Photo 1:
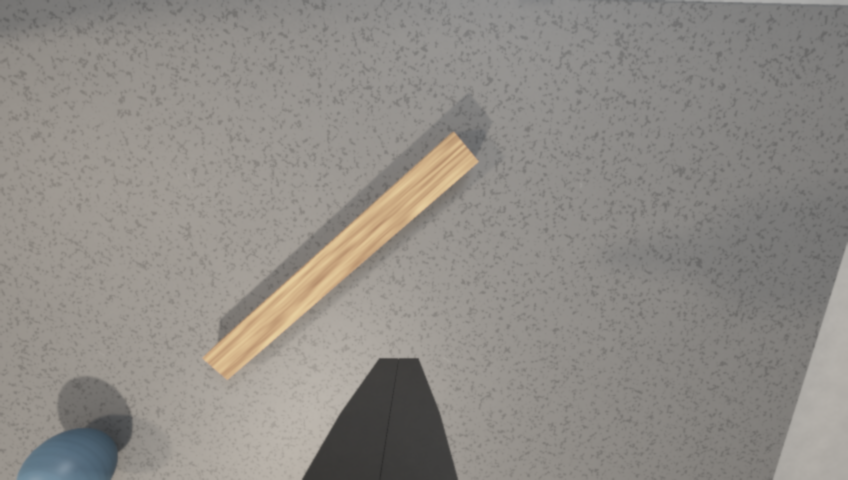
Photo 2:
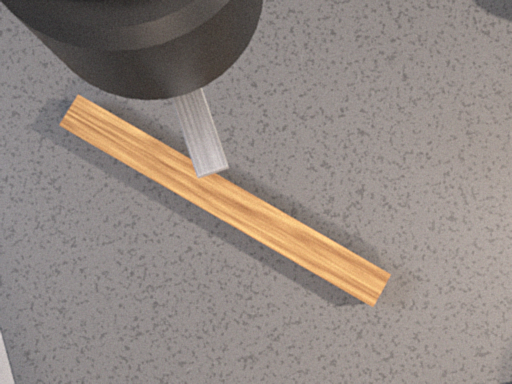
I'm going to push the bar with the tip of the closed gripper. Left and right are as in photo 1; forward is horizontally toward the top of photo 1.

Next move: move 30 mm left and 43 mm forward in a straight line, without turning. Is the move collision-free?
Yes
